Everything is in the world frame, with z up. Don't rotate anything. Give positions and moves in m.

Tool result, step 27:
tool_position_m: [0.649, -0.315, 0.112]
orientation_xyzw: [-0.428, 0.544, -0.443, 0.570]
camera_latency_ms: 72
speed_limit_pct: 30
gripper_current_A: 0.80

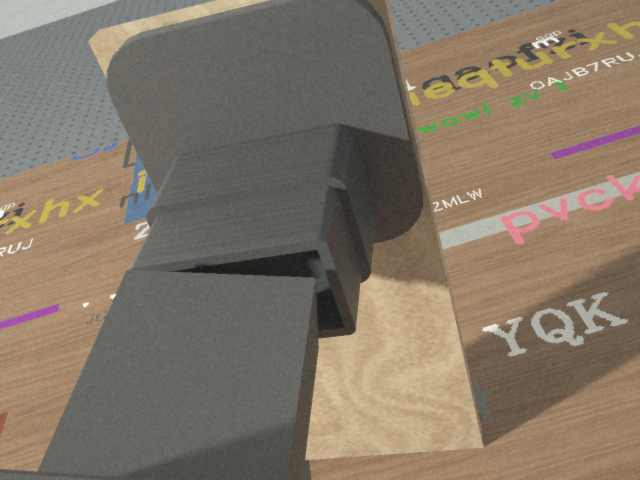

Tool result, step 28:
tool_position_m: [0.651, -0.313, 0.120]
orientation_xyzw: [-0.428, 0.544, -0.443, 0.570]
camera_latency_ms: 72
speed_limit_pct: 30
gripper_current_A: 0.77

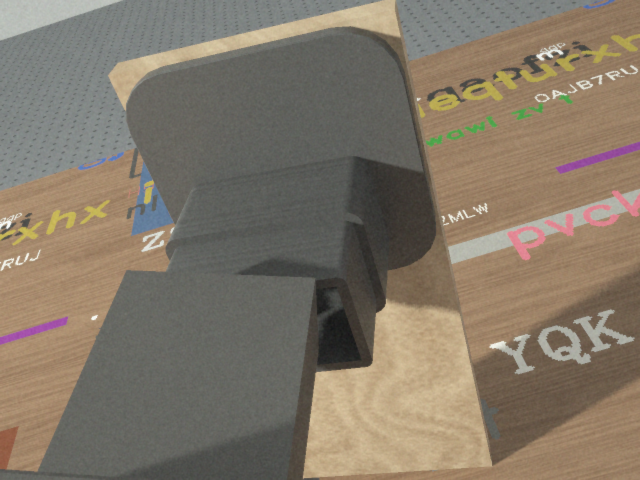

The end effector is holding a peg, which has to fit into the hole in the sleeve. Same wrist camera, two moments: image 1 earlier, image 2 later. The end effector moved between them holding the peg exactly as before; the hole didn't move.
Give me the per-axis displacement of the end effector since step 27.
[0.002, 0.002, 0.008]

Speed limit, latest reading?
30%
